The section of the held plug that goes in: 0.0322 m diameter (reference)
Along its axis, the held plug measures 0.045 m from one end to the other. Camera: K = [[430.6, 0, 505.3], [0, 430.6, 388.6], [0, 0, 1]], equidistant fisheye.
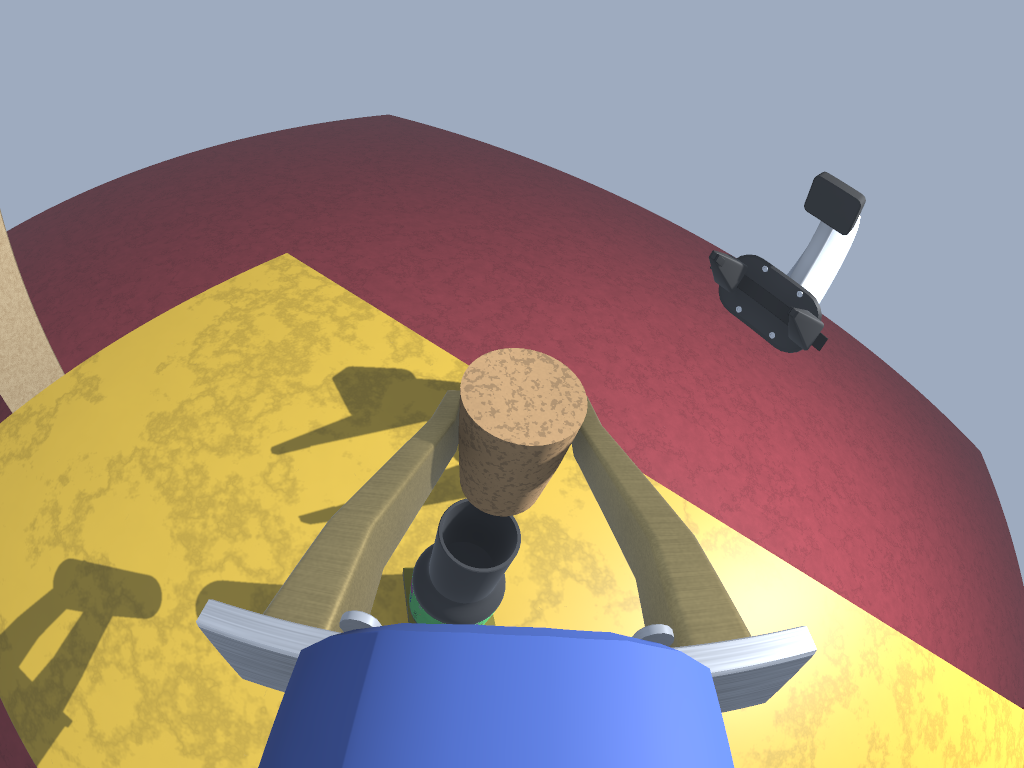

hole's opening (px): (480, 533)
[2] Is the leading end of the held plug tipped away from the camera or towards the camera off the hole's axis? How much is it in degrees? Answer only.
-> away, 4 deg
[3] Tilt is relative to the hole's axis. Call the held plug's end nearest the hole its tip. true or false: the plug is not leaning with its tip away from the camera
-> false
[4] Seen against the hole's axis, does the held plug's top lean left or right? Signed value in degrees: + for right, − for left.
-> -4
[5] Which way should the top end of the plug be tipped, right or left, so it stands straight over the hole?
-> It should be tipped right.
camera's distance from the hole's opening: 18.5 cm
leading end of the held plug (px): (501, 479)
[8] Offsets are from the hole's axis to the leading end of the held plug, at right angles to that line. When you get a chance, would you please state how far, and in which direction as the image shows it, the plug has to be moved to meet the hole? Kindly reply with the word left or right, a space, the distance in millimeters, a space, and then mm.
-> right 1 mm
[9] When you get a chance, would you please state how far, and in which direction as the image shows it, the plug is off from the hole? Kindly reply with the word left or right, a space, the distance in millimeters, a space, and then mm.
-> left 1 mm
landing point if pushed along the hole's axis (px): (479, 531)
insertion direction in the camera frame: [-0.23, 0.69, 0.68]
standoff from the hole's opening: 42 mm
